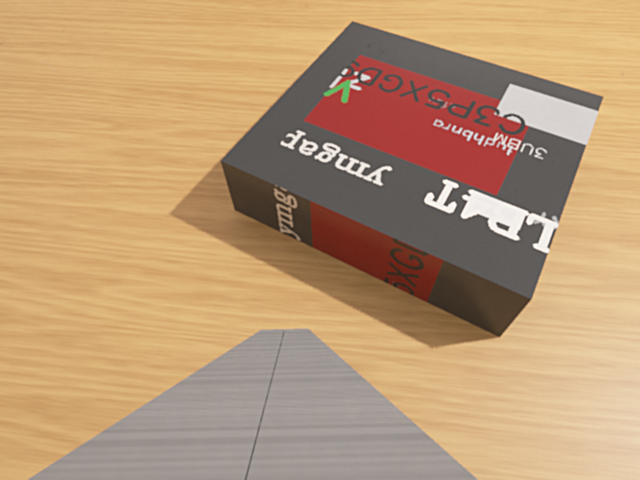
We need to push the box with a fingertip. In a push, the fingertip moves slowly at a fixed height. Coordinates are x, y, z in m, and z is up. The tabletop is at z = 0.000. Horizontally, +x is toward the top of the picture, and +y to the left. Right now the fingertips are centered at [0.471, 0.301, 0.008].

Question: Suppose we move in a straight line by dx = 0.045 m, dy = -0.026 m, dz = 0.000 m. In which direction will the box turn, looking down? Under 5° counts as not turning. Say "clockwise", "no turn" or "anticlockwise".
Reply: no turn

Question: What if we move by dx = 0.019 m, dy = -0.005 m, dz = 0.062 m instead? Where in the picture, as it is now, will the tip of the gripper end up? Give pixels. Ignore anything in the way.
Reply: [289, 104]

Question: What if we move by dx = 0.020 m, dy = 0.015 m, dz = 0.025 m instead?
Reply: [218, 229]

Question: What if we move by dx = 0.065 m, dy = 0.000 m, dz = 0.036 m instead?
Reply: [285, 67]

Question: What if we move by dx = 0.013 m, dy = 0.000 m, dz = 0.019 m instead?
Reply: [282, 266]

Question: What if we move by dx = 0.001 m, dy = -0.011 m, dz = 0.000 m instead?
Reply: [328, 346]
